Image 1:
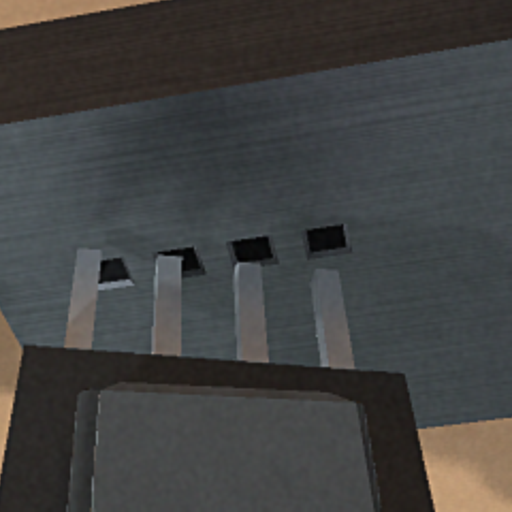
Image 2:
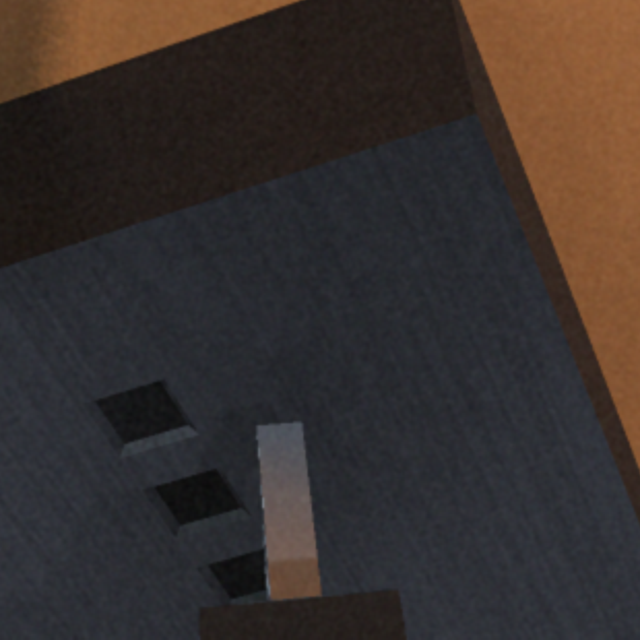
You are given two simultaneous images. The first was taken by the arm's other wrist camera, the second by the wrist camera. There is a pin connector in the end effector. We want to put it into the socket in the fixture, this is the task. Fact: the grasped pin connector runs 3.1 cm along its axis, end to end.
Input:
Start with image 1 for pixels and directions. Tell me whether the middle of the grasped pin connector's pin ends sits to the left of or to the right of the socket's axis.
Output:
Left
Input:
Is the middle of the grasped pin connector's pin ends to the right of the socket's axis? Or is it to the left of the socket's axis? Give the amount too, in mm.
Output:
1 mm left
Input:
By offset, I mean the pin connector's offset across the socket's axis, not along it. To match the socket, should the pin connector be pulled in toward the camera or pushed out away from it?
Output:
Pushed out
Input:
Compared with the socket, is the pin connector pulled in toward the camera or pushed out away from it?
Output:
Pulled in
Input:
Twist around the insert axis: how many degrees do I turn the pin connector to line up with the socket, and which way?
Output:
20°, counterclockwise
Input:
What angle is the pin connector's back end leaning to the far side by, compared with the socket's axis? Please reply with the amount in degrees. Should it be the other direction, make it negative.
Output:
-3
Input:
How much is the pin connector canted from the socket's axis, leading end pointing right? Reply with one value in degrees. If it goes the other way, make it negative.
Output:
0
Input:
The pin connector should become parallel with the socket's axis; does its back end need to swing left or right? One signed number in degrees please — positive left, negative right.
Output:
0
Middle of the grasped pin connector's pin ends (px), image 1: (207, 267)
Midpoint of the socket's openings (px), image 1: (215, 258)
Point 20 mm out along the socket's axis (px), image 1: (222, 445)
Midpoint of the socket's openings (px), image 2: (223, 542)
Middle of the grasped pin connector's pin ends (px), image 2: (286, 580)
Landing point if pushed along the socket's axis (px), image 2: (284, 524)
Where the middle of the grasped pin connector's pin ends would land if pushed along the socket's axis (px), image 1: (206, 235)
